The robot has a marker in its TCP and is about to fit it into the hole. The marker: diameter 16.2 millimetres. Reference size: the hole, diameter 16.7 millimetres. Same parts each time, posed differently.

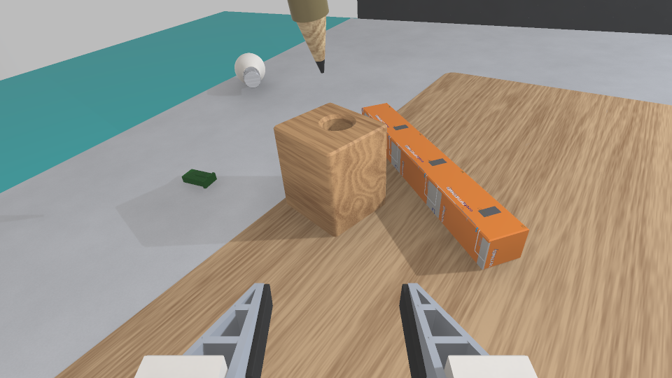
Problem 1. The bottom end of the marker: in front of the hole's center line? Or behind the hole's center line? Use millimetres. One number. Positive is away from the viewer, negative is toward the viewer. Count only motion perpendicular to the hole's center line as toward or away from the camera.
-7.4
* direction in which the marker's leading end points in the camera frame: [0.16, 0.68, 0.71]

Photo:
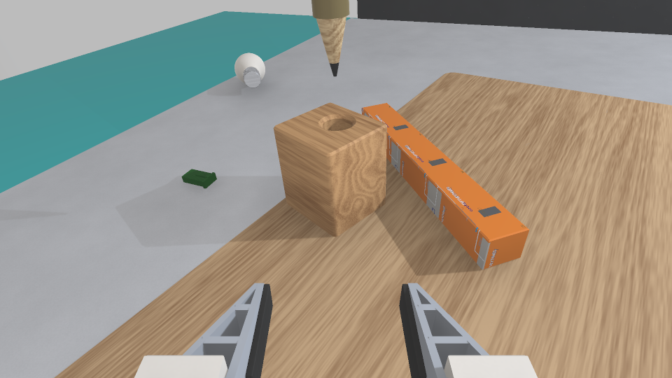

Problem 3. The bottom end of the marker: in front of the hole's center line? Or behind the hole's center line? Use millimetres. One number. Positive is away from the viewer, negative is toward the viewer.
-6.7
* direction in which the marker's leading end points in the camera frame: [0.06, 0.81, 0.59]

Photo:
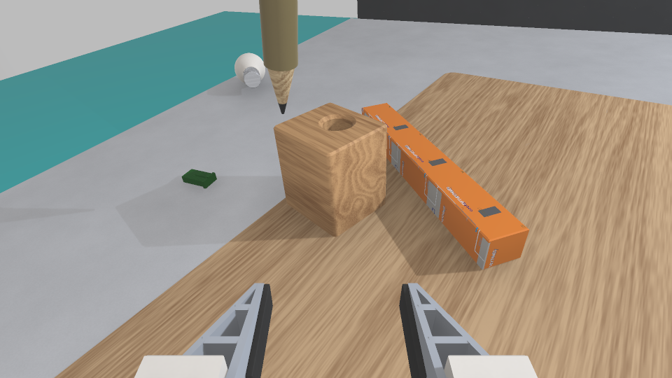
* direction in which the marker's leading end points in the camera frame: [-0.06, 0.72, 0.69]

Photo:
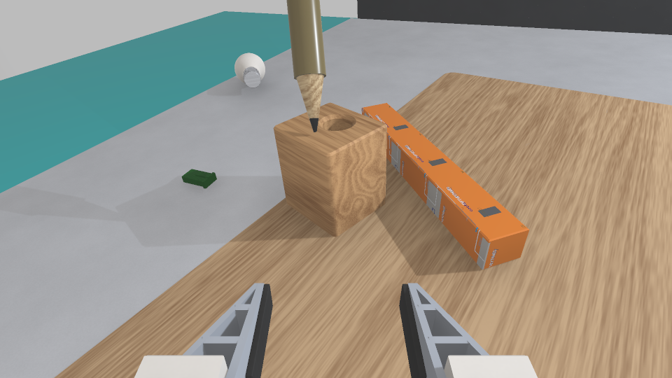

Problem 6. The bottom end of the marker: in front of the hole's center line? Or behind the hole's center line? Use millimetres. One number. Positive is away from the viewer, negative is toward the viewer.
-13.4
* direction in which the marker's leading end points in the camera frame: [0.09, 0.99, 0.09]

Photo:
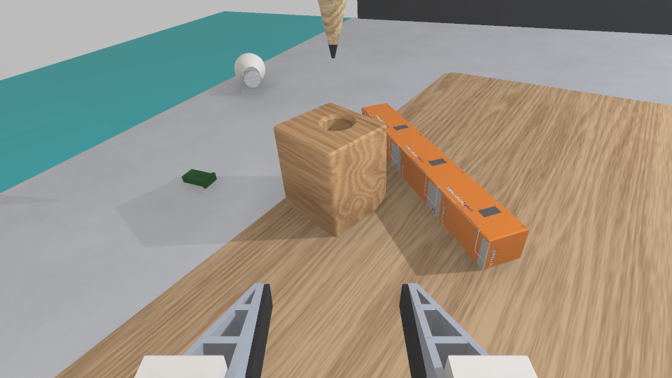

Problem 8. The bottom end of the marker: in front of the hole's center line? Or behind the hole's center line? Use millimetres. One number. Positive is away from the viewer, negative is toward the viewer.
4.8
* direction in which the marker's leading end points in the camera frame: [0.01, 0.84, 0.55]
